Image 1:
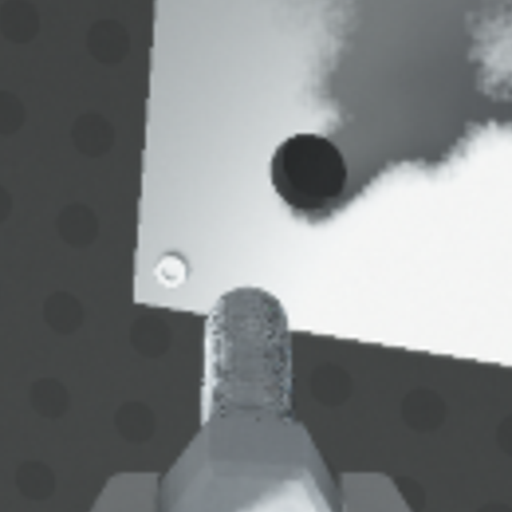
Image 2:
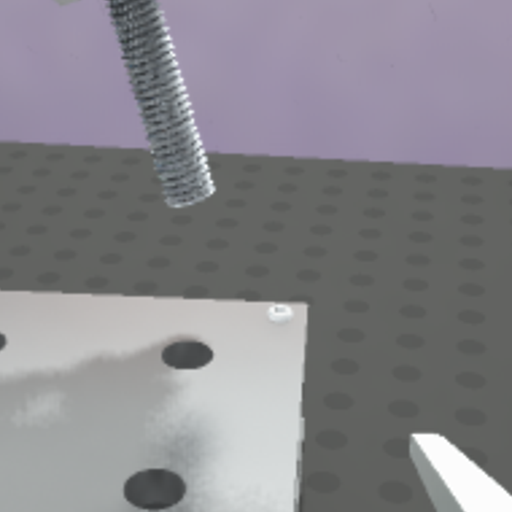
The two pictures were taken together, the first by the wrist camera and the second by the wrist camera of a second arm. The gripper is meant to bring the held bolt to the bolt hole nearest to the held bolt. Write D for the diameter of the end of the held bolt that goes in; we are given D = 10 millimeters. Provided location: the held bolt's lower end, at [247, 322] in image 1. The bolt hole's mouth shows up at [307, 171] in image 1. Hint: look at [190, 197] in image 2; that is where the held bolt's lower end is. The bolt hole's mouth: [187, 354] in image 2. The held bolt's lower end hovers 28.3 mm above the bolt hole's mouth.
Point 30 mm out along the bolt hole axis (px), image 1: [251, 222]
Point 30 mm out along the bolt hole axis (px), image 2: [182, 218]
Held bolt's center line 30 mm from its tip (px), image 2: [145, 47]
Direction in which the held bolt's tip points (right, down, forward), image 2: [0.30, 0.88, 0.36]
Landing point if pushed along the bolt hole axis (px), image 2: [194, 321]
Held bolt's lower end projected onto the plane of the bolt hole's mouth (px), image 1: [300, 264]
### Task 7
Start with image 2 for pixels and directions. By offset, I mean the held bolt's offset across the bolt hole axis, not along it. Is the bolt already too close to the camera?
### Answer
No
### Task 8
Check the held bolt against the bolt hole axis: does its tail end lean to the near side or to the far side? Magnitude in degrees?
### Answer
Far side, 7°
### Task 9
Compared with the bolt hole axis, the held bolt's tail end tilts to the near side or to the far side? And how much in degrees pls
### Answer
Far side, 7°
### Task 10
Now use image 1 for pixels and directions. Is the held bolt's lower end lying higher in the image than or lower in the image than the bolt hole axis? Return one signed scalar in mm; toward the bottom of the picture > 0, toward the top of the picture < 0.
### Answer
12.8
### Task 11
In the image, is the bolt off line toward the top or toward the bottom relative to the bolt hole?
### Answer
Toward the bottom
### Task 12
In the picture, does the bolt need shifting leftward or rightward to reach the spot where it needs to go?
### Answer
It needs shifting rightward.
